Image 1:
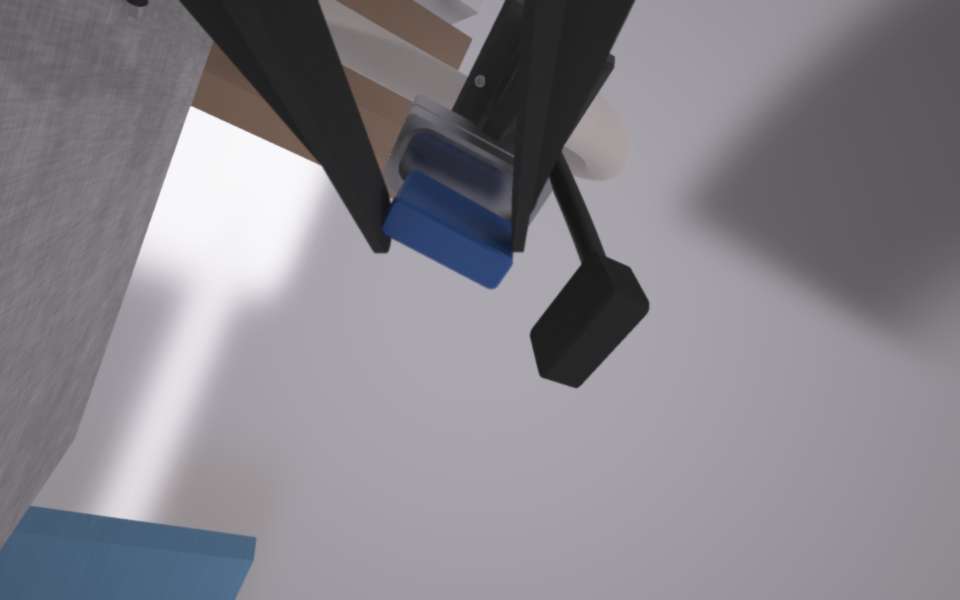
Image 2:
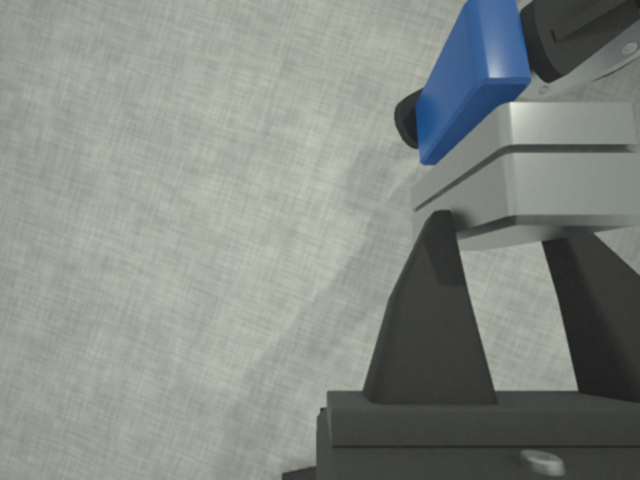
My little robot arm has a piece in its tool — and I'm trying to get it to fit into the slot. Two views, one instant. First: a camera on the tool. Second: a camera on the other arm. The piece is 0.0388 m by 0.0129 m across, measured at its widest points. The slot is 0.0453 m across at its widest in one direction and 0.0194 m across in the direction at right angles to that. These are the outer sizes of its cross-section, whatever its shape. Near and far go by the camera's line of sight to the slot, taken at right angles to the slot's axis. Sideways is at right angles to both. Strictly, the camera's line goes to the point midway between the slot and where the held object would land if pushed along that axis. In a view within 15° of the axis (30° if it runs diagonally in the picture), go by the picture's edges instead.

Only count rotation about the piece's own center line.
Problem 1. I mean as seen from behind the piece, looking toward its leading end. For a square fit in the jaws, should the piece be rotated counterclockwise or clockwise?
counterclockwise
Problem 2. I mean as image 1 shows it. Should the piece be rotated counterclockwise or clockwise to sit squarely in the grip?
counterclockwise
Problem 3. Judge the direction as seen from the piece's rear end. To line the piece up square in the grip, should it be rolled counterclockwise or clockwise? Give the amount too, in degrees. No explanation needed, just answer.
counterclockwise, 30°
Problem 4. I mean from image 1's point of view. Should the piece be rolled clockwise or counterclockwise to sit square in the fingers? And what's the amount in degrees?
counterclockwise, 30°
